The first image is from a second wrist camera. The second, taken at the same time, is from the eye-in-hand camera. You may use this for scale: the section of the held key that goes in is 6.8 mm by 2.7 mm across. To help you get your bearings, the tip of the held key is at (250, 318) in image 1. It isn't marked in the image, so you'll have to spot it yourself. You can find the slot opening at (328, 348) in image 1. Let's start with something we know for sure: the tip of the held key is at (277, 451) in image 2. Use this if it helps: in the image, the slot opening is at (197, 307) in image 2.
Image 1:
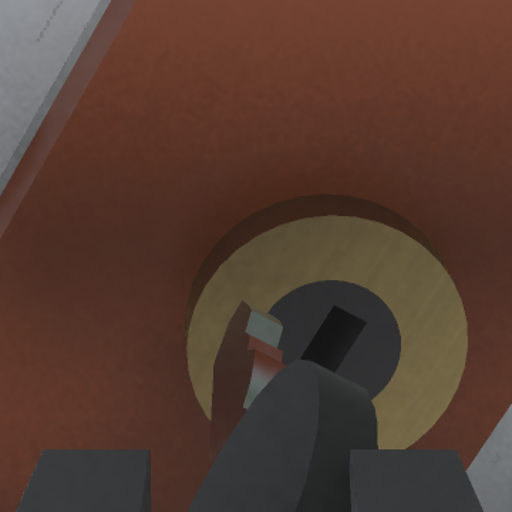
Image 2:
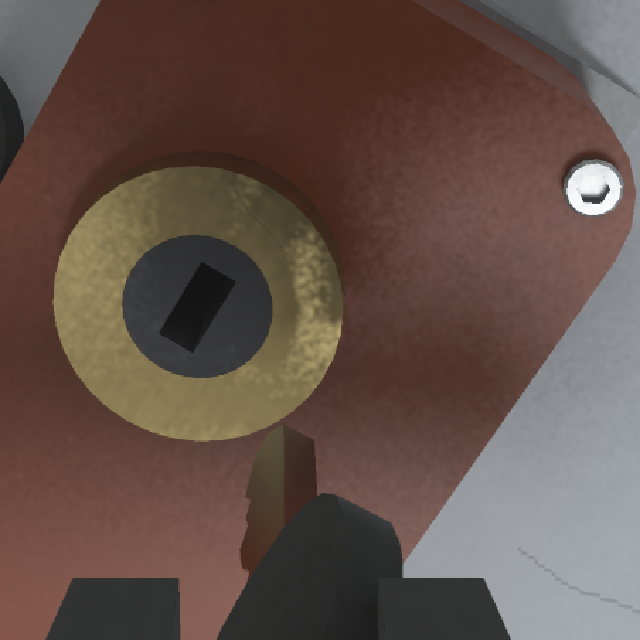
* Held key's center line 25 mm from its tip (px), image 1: (251, 490)
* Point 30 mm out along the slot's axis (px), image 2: (141, 464)
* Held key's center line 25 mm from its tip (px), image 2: (276, 623)
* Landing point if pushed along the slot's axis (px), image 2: (285, 396)
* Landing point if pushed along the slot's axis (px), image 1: (242, 265)

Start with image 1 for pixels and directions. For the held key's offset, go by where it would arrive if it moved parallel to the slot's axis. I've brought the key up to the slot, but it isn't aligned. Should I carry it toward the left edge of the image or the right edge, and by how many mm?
The right edge, 5.7 mm

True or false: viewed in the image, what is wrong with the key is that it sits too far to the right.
False

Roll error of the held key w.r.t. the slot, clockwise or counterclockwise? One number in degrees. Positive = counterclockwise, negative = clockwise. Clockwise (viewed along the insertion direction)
+1

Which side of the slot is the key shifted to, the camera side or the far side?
The camera side, 9.3 mm.

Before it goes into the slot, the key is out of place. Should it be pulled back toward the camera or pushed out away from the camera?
Pushed out

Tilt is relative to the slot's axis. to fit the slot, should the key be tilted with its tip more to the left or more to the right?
left

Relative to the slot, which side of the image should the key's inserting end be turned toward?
Left
